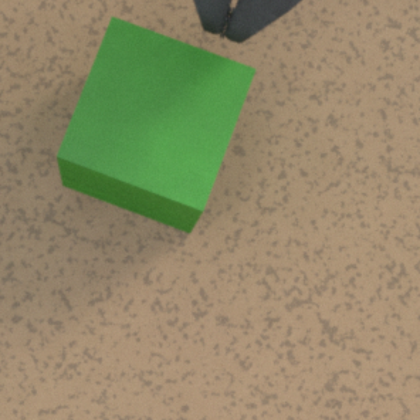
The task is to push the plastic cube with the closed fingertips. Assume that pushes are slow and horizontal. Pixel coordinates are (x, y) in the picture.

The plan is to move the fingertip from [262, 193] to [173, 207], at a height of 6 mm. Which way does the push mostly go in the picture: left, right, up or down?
left

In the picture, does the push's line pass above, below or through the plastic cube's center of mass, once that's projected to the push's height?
Below it

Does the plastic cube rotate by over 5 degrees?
Yes
